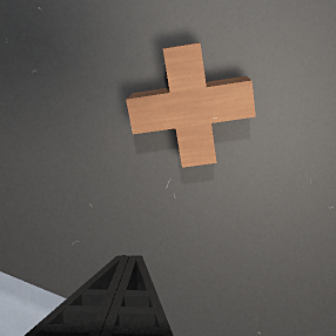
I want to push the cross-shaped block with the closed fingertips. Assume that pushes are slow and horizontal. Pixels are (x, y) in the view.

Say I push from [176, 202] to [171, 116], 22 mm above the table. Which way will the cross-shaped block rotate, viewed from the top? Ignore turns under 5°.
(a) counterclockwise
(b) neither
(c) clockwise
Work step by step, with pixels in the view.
In the view, it goes mostly up.
The center of mass is at [191, 104].
The push's line passes left of the center of mass.
Pushing up, left of the center of mass, turns it clockwise.
Answer: c
